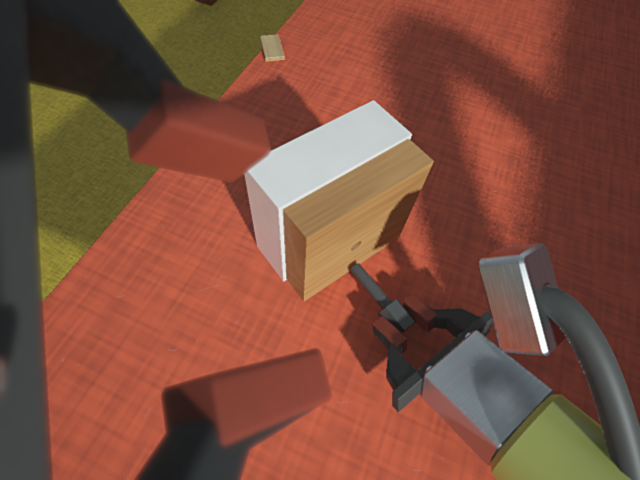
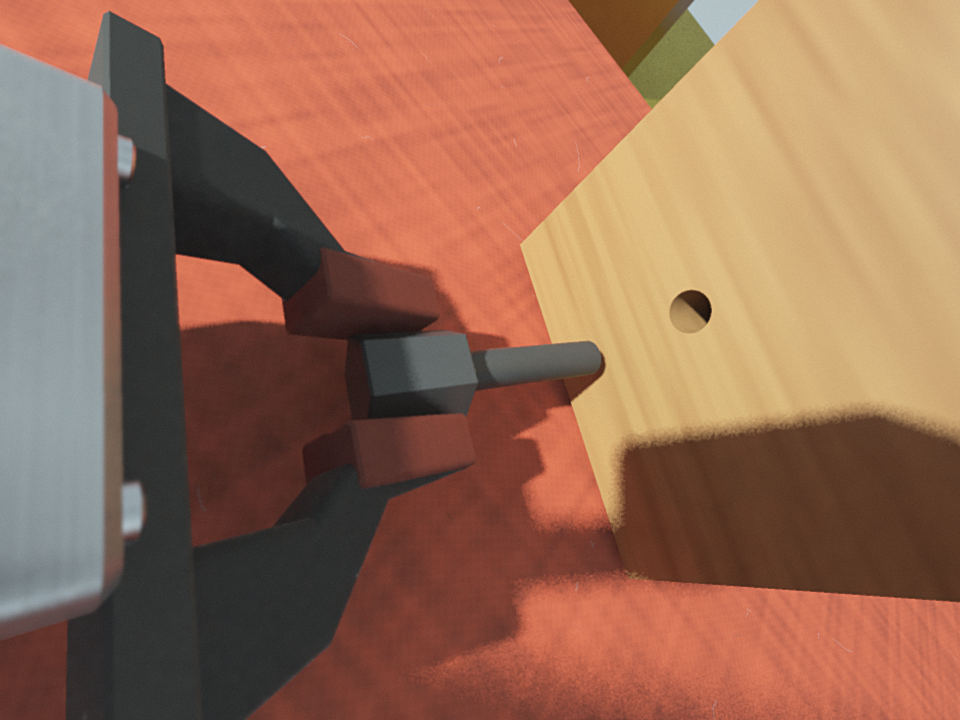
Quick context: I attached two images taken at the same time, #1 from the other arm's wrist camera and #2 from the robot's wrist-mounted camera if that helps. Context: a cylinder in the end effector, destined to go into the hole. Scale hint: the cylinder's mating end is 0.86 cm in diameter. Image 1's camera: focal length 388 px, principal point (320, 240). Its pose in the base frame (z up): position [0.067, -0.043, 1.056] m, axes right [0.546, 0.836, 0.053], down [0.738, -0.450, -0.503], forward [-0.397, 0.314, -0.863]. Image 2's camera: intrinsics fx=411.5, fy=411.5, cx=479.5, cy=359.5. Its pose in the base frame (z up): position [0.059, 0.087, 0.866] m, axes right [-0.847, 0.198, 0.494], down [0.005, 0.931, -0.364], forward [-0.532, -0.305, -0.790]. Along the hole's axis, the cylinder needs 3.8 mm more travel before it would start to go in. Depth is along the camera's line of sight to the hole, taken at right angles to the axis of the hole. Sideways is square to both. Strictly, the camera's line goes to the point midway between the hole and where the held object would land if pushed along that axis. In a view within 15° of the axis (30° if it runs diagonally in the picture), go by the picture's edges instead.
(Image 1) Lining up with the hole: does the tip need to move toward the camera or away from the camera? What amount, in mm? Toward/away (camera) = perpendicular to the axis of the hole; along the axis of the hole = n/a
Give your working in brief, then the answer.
Image 1: tip at (354, 266), hole at (356, 245)
Image 2: tip at (589, 357), hole at (689, 311)
Let g be the gap along the axis, d the offset away from image 1's camera, and s the offset to the right in image 1
s ≈ -10.5 mm
In image 1 it looks 10.7 mm out along the axis: 0.95 g + 0.31 d + 0.01 s = 10.7
In image 2 it looks 11.4 mm across the axis (down is positive): 0.78 d + 0.63 s = 11.4
Solving: g = 3.8 mm, d = 23.1 mm
Final answer: Toward, 23.1 mm
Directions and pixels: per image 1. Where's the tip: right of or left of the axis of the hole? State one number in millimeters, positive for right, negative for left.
-10.5
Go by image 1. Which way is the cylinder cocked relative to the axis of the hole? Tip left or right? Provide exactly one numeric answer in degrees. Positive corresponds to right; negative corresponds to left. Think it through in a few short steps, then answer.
Tip at (354, 266)
50 mm back along its center line: (399, 320)
If it were straight, that would be at (400, 319)
The difference has a component of 1.7 px left
At about 1.43 px/mm, that's 1.7 / 1.43 = 1.2 mm
Its tail end leans asin(1.2 / 50) = 1° that way, so its tip points right
Final answer: 1
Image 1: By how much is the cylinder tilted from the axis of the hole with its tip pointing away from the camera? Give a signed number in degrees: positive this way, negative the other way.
-3
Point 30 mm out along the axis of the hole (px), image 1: (384, 278)
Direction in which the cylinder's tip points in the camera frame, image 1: [-0.59, -0.74, 0.32]
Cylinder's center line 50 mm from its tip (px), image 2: (397, 379)
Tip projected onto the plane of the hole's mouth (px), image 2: (600, 356)
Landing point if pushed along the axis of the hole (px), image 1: (351, 262)
